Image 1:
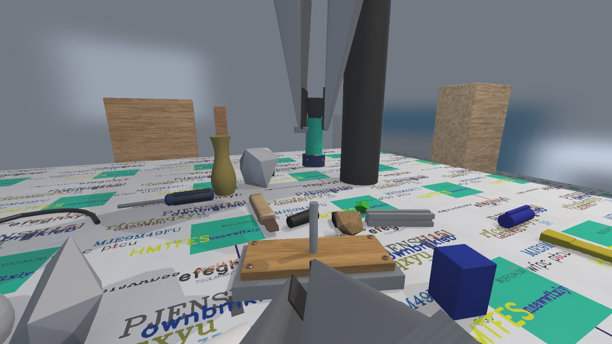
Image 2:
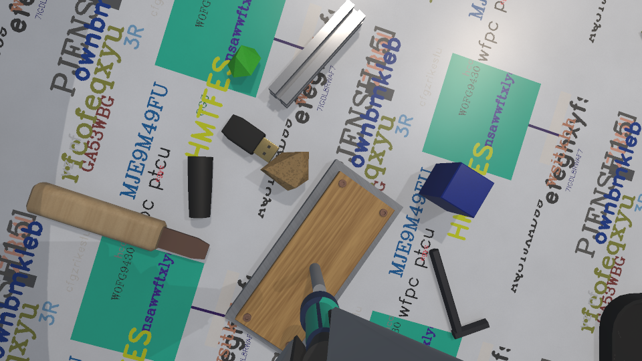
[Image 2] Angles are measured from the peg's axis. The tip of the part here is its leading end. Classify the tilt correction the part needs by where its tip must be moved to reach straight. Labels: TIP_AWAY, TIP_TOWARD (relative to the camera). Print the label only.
TIP_TOWARD
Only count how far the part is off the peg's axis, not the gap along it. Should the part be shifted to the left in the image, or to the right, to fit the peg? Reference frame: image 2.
It should be shifted to the right.
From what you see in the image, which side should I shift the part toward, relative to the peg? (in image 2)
The right
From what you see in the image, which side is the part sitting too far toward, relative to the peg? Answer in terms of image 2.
The left
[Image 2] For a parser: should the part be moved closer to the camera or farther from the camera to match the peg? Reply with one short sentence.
It should be moved farther from the camera.
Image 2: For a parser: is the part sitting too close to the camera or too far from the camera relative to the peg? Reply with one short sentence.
It is too close to the camera.
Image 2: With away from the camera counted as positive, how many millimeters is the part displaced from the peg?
-1.7 mm
